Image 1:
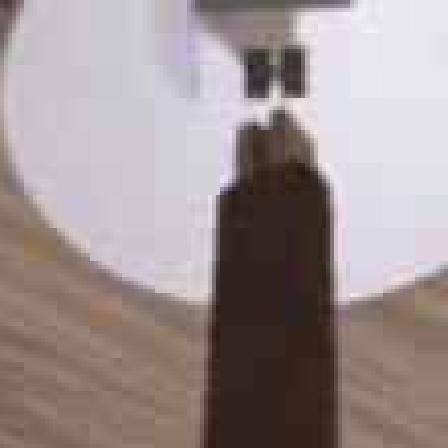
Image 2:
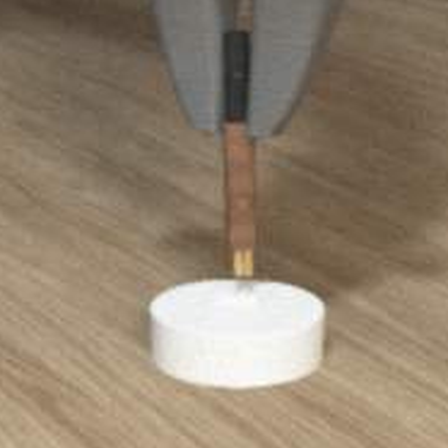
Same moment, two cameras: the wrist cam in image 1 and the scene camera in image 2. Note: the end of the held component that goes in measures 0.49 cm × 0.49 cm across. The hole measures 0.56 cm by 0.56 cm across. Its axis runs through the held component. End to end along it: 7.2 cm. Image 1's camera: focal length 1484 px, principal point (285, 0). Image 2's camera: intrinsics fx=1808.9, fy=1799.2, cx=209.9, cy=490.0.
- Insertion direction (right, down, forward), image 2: [0.00, 0.91, 0.42]
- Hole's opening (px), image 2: (245, 289)
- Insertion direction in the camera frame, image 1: [-0.03, -0.56, 0.83]
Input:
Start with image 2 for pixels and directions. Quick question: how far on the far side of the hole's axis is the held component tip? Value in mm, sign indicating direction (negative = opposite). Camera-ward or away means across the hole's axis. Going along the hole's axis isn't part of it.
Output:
-2
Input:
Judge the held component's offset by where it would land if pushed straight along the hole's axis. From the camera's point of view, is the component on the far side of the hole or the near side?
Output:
The near side
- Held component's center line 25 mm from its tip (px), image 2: (240, 193)
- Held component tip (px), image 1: (275, 130)
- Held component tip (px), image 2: (242, 274)
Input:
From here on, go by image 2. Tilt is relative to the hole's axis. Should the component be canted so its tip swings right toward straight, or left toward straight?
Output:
Left
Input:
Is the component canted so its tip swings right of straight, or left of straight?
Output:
Right
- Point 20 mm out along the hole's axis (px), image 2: (246, 225)
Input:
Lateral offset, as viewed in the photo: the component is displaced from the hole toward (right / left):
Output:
Left
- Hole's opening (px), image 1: (275, 73)
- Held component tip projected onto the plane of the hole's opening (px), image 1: (274, 92)
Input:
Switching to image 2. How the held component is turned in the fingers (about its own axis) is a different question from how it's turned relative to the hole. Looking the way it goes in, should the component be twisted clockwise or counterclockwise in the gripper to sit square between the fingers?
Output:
It should be twisted clockwise in the gripper.
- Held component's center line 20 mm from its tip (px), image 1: (272, 303)
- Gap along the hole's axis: 5 mm
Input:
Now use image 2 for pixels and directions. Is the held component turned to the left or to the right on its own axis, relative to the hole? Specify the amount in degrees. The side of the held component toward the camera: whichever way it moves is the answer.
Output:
Right, 31.4°
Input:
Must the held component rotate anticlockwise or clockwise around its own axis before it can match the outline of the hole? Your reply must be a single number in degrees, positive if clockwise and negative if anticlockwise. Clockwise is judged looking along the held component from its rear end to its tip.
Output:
31.4
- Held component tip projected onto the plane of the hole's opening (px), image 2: (242, 291)
